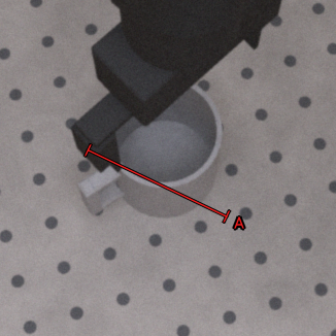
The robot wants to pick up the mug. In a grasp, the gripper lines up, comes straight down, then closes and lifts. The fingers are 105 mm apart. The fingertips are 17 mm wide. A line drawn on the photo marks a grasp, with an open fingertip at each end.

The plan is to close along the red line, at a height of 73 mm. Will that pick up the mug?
Yes
